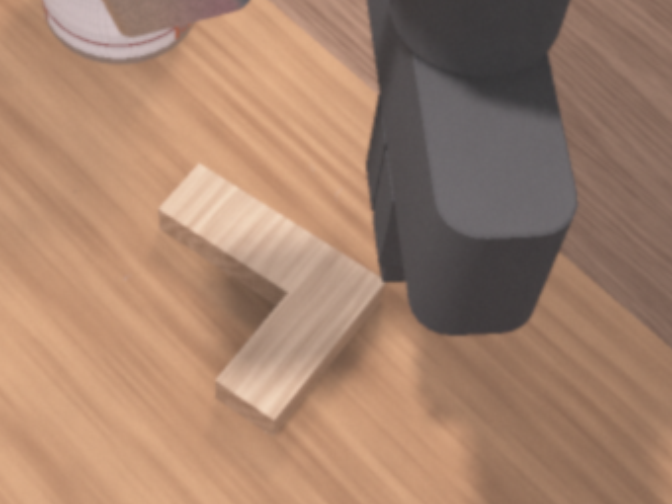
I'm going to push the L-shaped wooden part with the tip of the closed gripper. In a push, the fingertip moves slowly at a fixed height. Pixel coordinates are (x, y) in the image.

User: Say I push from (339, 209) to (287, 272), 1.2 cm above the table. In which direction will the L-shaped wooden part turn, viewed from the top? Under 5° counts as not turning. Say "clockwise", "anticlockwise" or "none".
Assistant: none
